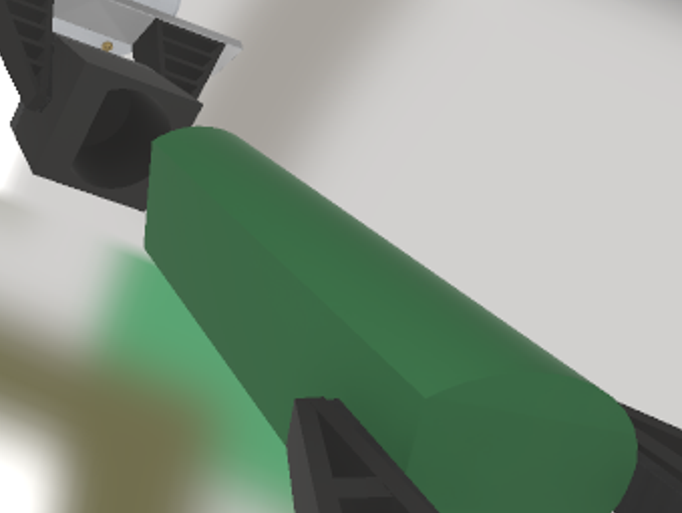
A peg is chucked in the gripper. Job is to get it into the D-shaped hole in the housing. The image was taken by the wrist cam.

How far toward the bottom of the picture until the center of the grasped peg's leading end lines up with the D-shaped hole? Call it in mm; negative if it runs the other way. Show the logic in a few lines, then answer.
Leading end at (189, 193), D-shaped hole at (116, 140)
Gap along the axis ≈ 54.6 mm
Pushed straight in, it lands at (114, 117)
Its miss has a component of 23.1 px toward the top of the picture
Scale that way ≈ 2.85 px/mm
Offset = 23.1 / 2.85 = 8.1 mm
Answer: 8.1
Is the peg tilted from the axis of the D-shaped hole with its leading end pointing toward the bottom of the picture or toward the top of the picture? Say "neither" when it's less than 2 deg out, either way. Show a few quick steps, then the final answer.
Leading end at (189, 193)
50 mm back along its center line: (330, 335)
If it were straight, that would be at (326, 333)
The difference has a component of 1.4 px toward the bottom of the picture
At about 5.21 px/mm, that's 1.4 / 5.21 = 0.3 mm
Its back end leans asin(0.3 / 50) = 0° that way
Answer: neither
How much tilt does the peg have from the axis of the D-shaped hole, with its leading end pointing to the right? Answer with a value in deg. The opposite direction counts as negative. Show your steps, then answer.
Leading end at (189, 193)
50 mm back along its center line: (330, 335)
If it were straight, that would be at (326, 333)
The difference has a component of 4.0 px to the right
At about 6.1 px/mm, that's 4.0 / 6.1 = 0.7 mm
Its back end leans asin(0.7 / 50) = 1° that way, so its leading end points to the left
Answer: -1
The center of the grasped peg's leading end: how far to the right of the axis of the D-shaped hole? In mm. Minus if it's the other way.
-1.8
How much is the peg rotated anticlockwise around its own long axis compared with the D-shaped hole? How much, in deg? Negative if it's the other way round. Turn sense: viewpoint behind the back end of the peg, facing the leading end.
23
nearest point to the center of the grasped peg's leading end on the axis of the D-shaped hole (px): (191, 223)
